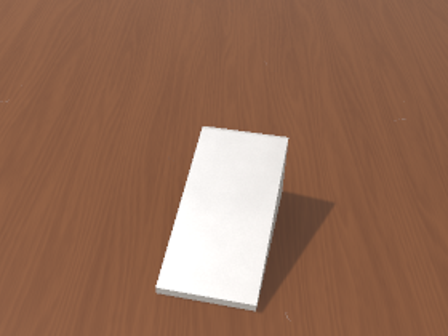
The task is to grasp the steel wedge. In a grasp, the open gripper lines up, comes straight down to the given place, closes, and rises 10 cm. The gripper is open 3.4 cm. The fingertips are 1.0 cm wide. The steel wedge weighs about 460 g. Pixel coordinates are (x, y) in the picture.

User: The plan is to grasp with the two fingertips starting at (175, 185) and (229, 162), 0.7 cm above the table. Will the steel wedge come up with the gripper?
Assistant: No.
